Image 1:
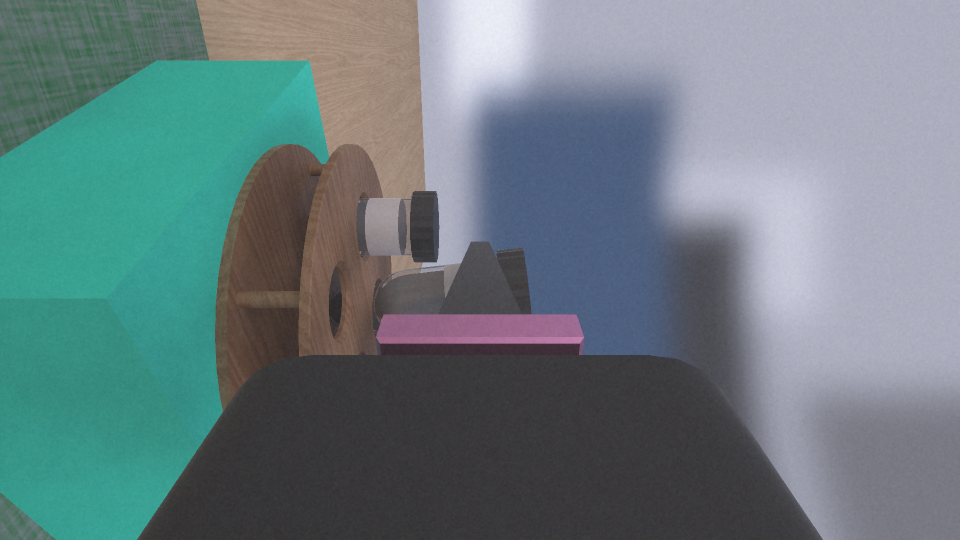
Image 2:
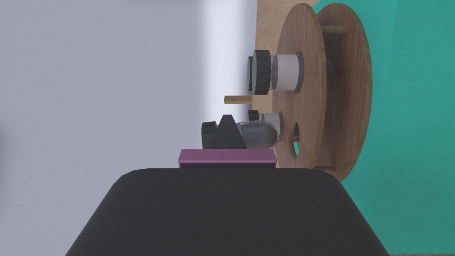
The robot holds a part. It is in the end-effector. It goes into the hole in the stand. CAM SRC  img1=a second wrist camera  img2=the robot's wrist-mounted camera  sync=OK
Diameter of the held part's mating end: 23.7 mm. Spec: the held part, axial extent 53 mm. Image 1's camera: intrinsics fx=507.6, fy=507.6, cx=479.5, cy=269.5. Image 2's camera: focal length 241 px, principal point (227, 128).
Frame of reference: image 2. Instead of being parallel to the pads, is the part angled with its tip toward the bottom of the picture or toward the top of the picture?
Up
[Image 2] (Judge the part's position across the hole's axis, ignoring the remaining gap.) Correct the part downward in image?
Yes
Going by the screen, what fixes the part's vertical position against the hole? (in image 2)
Bring it lower
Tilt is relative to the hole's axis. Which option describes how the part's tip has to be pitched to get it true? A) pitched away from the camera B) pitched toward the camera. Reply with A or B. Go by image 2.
A
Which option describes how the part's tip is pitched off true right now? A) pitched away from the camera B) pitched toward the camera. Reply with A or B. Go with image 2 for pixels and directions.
B
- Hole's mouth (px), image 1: (341, 302)
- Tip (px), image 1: (375, 307)
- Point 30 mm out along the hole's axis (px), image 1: (428, 302)
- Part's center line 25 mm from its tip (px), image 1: (446, 299)
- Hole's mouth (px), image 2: (293, 138)
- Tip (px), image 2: (278, 134)
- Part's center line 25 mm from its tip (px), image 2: (243, 138)
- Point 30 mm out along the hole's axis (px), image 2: (252, 138)
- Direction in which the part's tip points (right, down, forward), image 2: [0.99, -0.11, -0.06]
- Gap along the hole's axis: 11.4 mm
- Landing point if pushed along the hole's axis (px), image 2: (293, 134)
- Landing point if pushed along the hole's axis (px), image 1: (343, 307)
